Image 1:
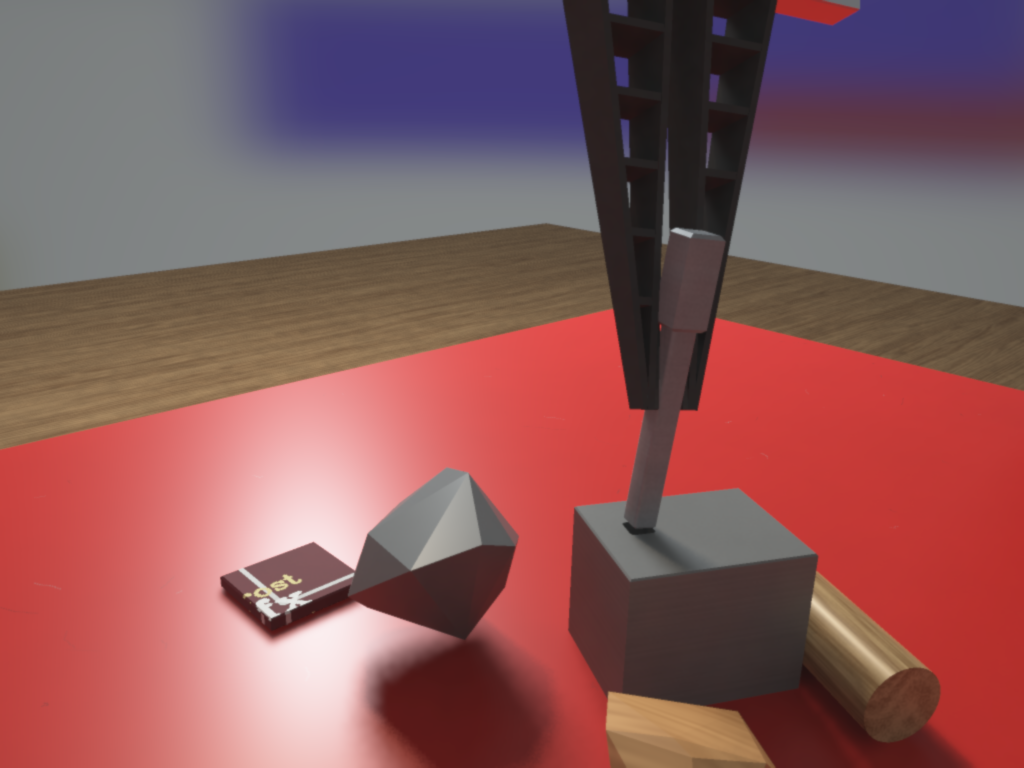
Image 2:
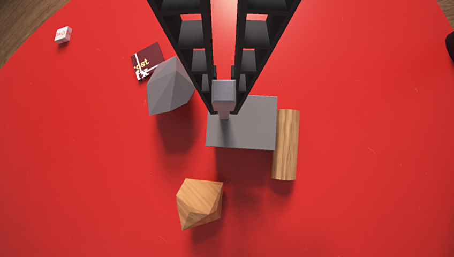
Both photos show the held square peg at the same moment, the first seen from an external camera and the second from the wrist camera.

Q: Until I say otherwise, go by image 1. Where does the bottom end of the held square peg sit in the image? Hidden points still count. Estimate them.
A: (639, 522)
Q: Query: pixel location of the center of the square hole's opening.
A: (638, 527)
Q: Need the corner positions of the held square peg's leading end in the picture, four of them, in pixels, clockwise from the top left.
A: (624, 517), (644, 517), (654, 527), (634, 528)
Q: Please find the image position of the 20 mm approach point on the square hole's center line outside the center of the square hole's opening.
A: (643, 461)
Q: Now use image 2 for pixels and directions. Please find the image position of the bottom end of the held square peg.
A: (223, 114)
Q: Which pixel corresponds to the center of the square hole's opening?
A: (224, 115)
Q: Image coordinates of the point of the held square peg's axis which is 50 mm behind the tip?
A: (223, 103)
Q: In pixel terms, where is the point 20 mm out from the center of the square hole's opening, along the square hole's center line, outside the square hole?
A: (220, 111)
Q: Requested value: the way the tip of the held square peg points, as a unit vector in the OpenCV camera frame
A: [-0.01, 0.06, 1.00]
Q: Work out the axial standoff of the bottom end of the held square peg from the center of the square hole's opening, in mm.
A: 1 mm
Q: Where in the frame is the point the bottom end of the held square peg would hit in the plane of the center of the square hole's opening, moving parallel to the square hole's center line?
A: (224, 115)
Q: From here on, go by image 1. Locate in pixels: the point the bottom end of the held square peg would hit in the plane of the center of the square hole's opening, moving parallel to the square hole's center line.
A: (639, 527)
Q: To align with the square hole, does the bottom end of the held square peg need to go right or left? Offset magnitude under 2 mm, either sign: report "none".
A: none
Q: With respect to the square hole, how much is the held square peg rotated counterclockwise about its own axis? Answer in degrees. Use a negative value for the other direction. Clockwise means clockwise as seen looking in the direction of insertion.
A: 4
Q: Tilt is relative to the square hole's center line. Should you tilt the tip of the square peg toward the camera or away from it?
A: away
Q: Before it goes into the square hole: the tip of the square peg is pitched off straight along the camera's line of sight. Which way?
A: Toward the lens
